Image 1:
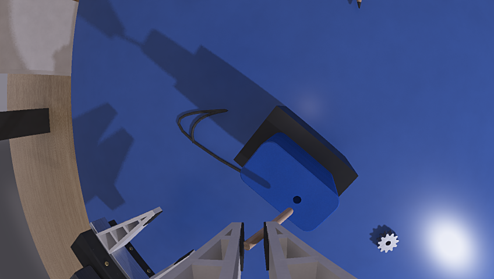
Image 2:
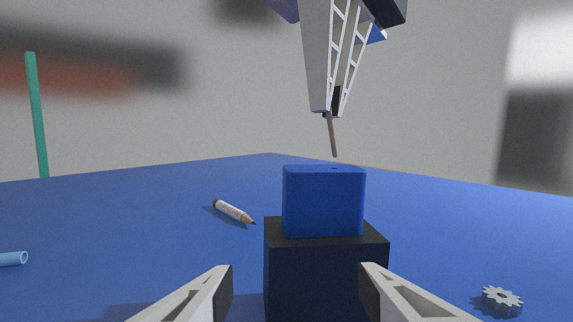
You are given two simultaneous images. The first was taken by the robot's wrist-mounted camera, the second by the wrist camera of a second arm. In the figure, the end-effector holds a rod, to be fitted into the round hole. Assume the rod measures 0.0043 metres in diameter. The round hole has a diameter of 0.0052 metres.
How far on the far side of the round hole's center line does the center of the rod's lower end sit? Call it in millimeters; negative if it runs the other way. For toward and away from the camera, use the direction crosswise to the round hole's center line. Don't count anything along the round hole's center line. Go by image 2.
-3.6
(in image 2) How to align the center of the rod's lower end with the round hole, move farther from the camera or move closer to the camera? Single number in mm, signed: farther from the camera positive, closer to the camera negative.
3.6
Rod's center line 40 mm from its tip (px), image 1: [249, 243]
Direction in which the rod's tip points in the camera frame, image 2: [0.21, 0.88, 0.42]
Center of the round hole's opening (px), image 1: [297, 199]
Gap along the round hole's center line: 9.1 mm
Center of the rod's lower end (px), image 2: [335, 157]
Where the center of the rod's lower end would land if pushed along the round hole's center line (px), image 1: [292, 203]
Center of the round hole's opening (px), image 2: [334, 168]
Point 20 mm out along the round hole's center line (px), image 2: [335, 142]
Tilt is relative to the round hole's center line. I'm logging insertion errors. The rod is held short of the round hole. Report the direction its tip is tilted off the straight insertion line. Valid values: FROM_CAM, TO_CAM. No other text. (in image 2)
FROM_CAM
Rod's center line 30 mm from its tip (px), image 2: [329, 119]
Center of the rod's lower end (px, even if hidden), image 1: [291, 209]
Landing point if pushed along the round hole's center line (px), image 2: [334, 169]
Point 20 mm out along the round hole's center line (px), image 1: [294, 214]
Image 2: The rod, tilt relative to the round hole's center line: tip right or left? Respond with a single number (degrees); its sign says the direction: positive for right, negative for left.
10.6
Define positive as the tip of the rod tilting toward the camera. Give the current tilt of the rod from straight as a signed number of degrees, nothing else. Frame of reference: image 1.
3.3
